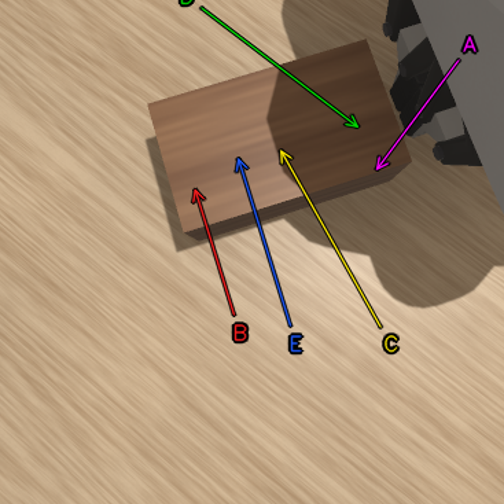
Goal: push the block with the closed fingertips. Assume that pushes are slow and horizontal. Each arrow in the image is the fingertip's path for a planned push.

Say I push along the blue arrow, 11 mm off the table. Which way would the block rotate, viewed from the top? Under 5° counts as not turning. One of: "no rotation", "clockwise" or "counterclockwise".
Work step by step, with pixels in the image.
The push goes from (290, 325) to (238, 159).
In the image, it goes mostly up.
The center of mass is at (277, 145).
The push's line passes left of the center of mass.
Pushing up, left of the center of mass, turns it clockwise.
Answer: clockwise
